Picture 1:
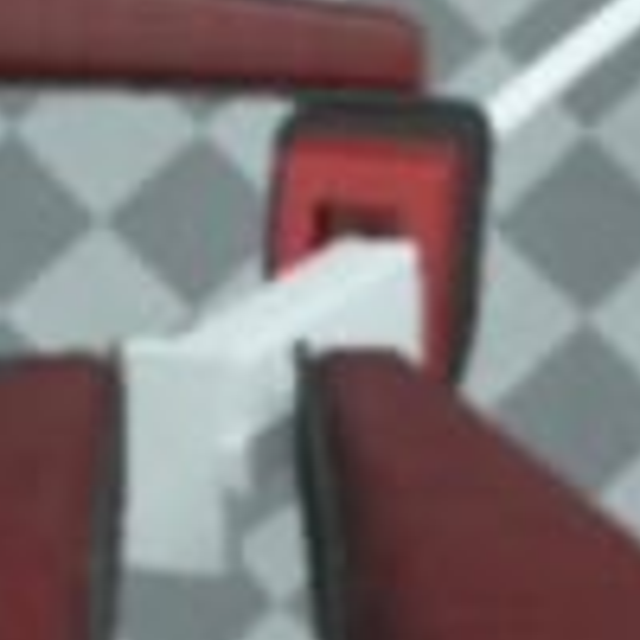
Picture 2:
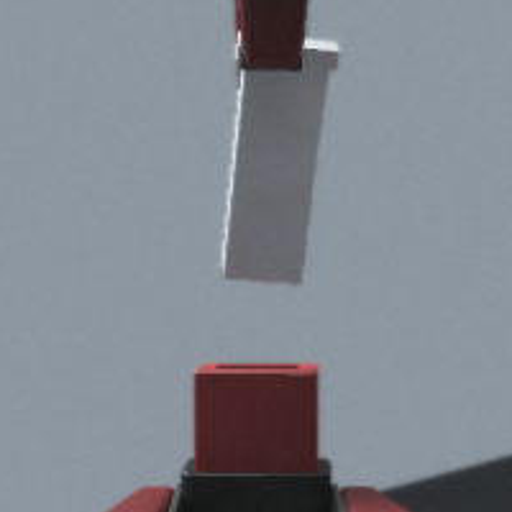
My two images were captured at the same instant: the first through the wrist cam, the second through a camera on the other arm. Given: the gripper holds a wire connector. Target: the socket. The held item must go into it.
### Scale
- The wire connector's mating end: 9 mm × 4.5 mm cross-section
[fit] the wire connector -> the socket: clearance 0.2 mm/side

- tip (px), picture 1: (381, 324)
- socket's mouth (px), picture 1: (351, 286)
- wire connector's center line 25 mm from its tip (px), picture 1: (179, 457)
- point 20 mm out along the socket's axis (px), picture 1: (315, 346)
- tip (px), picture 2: (261, 276)
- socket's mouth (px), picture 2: (257, 366)
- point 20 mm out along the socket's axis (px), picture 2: (257, 186)
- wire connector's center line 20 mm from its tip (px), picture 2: (281, 98)
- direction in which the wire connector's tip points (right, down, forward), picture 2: [-0.11, 0.88, 0.47]
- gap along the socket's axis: 10.0 mm
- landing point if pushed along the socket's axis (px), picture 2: (261, 364)
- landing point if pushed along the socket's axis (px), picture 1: (395, 295)

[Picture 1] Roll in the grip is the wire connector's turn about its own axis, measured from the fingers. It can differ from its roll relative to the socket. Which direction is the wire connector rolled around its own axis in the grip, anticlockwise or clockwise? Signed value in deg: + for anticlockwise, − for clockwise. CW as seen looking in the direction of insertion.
+2

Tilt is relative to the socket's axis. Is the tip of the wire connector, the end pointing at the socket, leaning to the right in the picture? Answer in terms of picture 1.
Yes

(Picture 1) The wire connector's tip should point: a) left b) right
a

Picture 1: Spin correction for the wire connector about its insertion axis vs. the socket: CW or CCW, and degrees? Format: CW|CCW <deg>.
CW 5

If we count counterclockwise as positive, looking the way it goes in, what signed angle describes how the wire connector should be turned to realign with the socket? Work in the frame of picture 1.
-5°

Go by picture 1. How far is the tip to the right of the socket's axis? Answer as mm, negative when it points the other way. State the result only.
+2.4

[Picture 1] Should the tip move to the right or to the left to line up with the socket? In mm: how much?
left, 2.4 mm

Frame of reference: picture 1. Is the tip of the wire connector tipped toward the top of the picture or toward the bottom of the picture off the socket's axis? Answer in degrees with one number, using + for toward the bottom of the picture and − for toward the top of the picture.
-6

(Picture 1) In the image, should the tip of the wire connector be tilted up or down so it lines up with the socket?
down

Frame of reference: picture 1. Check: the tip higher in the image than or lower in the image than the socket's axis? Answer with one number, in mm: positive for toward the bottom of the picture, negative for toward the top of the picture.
+0.5
